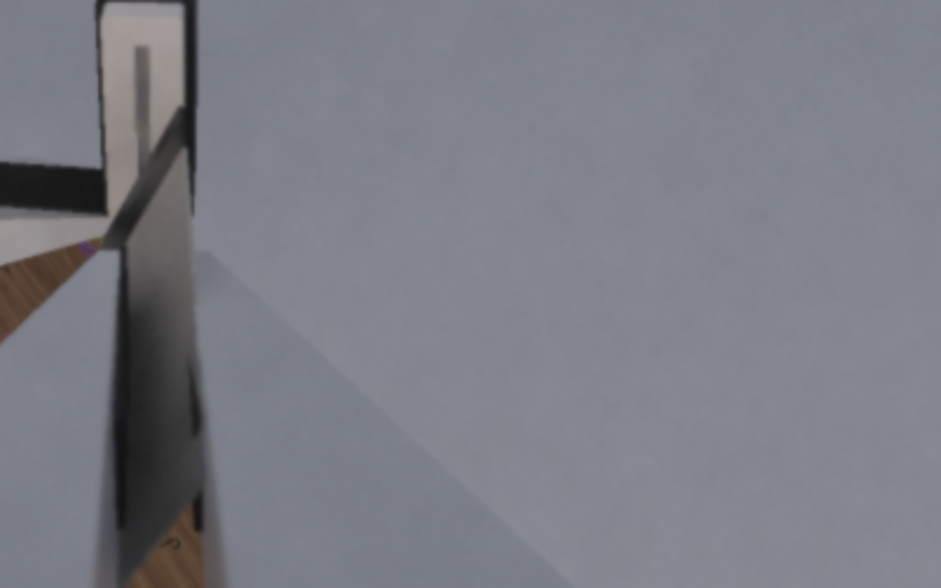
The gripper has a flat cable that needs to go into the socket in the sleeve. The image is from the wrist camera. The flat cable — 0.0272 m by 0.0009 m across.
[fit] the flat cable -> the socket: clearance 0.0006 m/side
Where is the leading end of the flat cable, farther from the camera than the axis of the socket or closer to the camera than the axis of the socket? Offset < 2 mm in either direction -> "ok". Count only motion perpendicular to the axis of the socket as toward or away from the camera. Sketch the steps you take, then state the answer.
Tip at (141, 175), socket at (143, 131)
Gap along the axis ≈ 3.0 mm
Pushed straight in, it lands at (143, 163)
Its miss has a component of 31.7 px farther from the camera
Scale that way ≈ 5.59 px/mm
Offset = 31.7 / 5.59 = 5.7 mm
Final answer: farther
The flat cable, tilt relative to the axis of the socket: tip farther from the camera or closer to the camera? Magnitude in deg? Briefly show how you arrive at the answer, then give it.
If it were straight, the flat cable would be seen about 35° from end-on
It's seen about 37° from end-on
Its back end leans 37 - 35 = 2° farther from the camera, so its tip points closer to the camera
Final answer: 2° closer
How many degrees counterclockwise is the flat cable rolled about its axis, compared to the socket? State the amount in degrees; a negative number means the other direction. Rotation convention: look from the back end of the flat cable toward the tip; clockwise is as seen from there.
-26
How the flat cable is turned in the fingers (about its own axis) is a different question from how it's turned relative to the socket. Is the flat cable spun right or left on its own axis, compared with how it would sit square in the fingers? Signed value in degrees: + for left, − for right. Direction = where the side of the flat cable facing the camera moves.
-26
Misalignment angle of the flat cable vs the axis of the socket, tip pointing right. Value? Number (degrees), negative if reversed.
-5
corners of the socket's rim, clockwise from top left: (135, 47), (148, 47), (151, 210), (139, 209)
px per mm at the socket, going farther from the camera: 5.7
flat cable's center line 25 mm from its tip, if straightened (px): (125, 290)
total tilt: 5°
